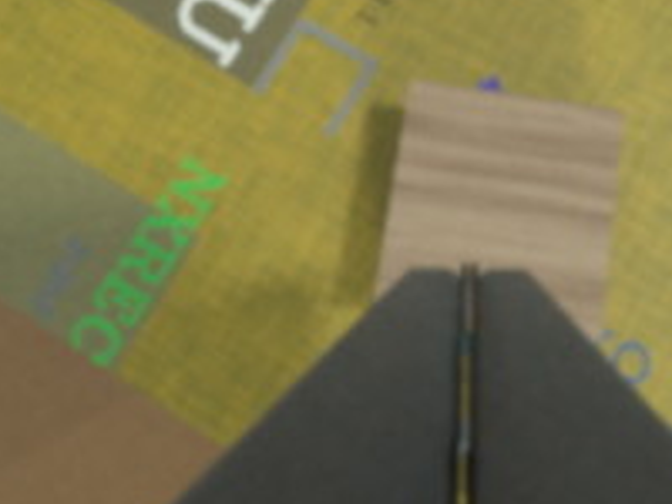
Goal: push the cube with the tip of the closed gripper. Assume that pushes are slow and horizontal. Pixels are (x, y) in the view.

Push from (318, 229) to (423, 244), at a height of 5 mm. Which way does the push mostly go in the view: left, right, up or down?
right

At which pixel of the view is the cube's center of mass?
(499, 210)

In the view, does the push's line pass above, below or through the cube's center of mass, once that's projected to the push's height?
Below it

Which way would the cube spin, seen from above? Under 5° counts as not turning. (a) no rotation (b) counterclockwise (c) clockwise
b
